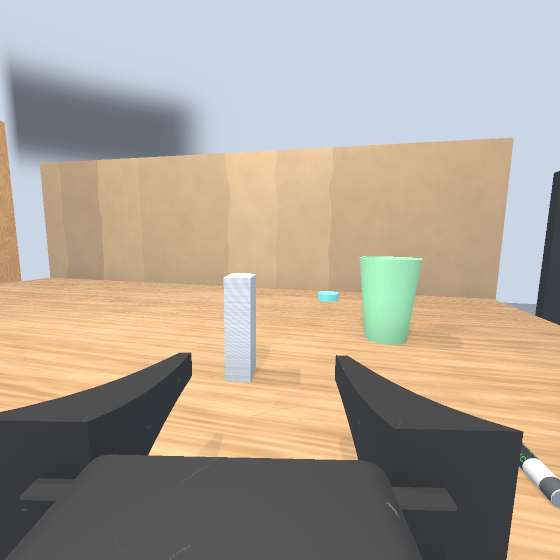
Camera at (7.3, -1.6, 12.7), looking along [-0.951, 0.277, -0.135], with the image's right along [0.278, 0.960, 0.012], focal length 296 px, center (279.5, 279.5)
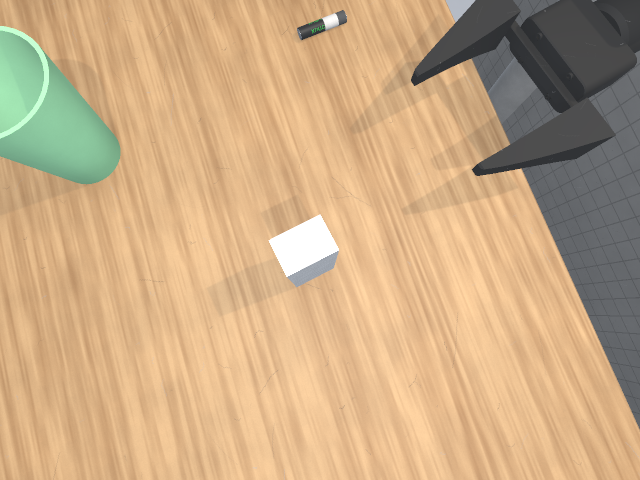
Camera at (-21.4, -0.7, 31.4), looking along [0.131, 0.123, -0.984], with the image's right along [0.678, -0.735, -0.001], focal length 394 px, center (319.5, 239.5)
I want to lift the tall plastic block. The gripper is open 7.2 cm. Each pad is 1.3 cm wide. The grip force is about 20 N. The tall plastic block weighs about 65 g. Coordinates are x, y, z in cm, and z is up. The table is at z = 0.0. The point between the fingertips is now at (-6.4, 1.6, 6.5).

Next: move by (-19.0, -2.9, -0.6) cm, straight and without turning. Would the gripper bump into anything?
Yes.
